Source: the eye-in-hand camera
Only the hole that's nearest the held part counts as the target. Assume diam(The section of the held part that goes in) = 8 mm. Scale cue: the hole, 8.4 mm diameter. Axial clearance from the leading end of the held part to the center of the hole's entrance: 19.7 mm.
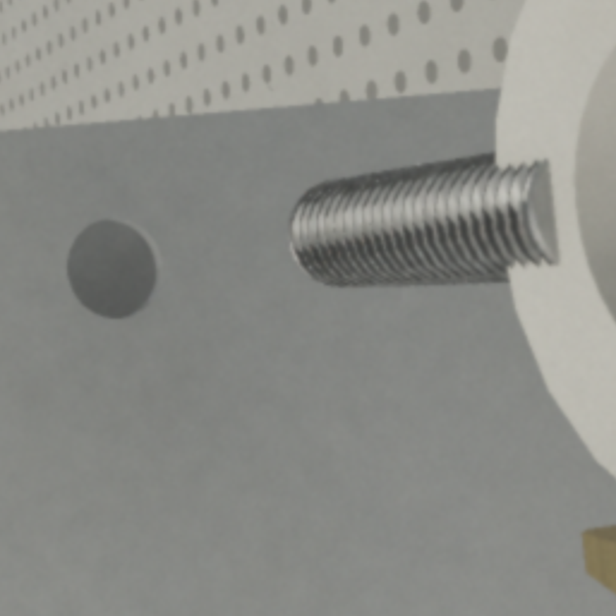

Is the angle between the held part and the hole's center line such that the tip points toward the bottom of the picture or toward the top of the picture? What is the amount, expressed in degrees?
3 deg up
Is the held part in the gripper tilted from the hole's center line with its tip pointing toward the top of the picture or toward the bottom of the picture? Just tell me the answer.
Up
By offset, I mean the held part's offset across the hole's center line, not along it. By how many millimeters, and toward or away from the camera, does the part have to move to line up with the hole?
9.5 mm toward the camera.
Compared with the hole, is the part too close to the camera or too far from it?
Too far
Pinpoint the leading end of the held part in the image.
[335, 234]
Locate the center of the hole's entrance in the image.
[115, 268]
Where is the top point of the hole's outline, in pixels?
[103, 219]
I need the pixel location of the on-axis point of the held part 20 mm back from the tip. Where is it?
[491, 218]
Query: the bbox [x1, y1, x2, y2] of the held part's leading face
[286, 181, 383, 287]
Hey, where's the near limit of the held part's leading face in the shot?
[287, 245]
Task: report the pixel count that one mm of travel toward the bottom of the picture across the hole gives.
12.1
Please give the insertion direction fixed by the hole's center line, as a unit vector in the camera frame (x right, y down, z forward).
[-0.20, 0.09, 0.98]
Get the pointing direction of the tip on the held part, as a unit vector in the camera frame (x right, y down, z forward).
[-0.20, 0.04, 0.98]
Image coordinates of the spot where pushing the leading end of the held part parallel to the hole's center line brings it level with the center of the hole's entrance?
[224, 259]
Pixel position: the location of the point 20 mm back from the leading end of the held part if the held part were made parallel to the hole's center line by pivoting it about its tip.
[490, 199]
